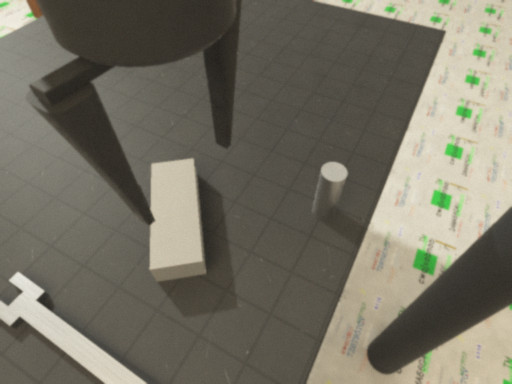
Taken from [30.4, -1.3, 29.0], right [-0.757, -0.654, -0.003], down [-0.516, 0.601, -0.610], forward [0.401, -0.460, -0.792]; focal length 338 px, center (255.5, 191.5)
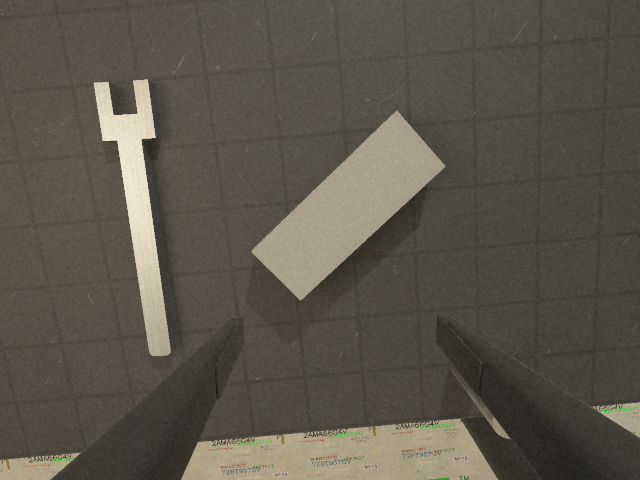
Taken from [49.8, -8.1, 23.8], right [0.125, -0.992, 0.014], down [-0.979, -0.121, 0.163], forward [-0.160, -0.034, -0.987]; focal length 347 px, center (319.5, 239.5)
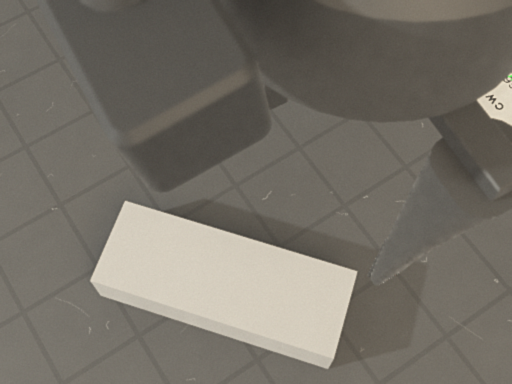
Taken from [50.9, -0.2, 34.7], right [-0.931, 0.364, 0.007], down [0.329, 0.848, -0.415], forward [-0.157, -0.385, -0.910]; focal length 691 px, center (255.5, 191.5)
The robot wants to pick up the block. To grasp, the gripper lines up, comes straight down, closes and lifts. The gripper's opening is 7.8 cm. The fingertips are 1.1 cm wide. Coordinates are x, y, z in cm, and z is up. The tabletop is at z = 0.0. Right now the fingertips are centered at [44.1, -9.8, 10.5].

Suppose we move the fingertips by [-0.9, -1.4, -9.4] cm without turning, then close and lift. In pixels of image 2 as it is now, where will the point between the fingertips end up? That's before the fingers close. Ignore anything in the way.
[348, 286]

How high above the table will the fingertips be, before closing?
1.1 cm

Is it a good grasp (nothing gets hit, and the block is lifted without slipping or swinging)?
No

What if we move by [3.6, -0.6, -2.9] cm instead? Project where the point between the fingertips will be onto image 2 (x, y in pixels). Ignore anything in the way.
[358, 233]

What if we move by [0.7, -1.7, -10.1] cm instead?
[356, 261]

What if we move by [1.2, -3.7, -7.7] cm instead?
[393, 266]

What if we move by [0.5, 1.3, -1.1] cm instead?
[310, 305]

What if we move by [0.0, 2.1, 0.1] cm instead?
[288, 324]

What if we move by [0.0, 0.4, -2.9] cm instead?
[327, 303]

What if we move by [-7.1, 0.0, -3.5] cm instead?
[317, 426]
